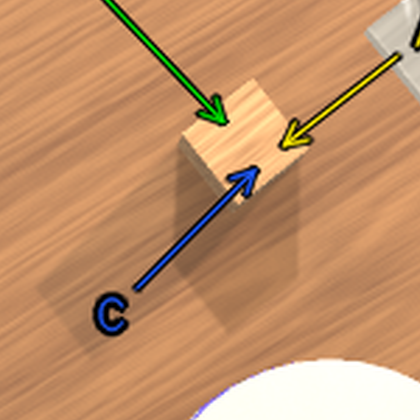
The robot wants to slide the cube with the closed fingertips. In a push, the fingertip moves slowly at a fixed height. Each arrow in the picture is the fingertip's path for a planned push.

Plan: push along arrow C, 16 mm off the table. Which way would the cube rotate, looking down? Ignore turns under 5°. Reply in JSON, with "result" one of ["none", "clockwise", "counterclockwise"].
{"result": "counterclockwise"}
